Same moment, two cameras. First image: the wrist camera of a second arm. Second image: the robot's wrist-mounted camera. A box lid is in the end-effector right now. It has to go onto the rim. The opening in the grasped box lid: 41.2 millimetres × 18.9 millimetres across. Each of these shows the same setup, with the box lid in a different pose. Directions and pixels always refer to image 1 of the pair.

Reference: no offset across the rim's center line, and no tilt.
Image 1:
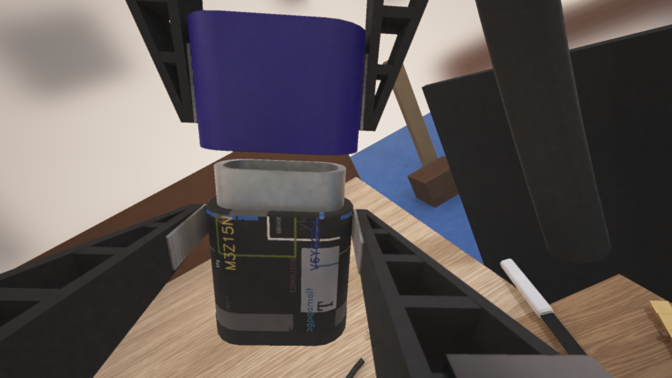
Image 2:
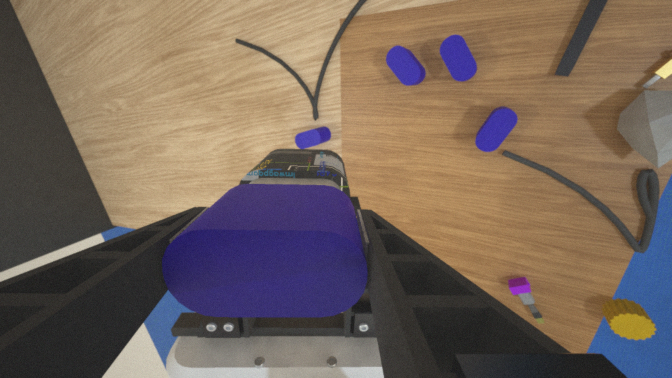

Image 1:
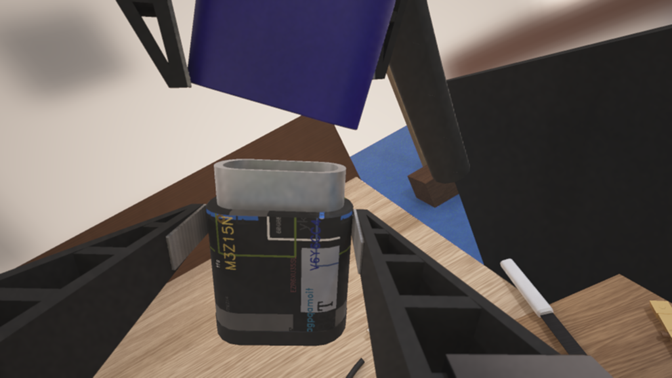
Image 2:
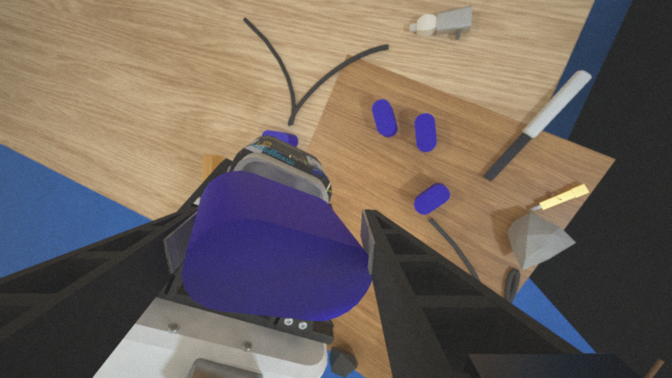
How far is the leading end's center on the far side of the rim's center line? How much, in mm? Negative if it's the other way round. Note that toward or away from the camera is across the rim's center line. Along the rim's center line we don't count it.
-4.2
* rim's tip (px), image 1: (282, 165)

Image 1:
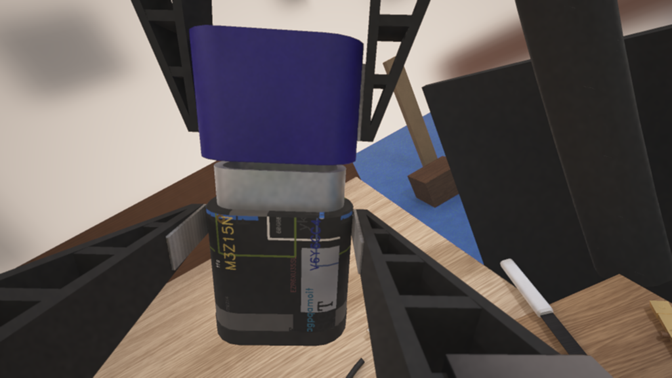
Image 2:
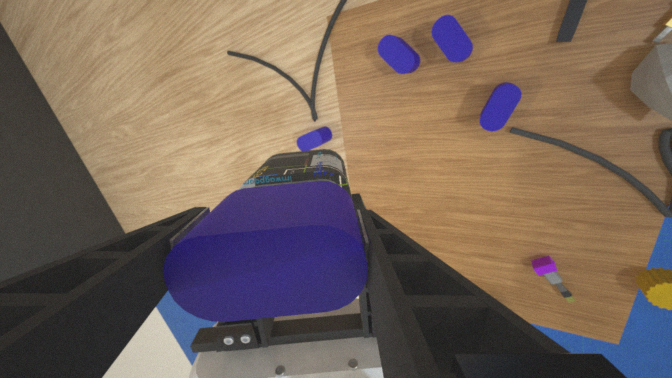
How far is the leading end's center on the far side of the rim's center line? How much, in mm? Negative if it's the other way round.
+0.7
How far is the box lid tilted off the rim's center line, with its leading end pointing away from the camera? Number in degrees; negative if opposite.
0
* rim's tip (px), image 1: (282, 165)
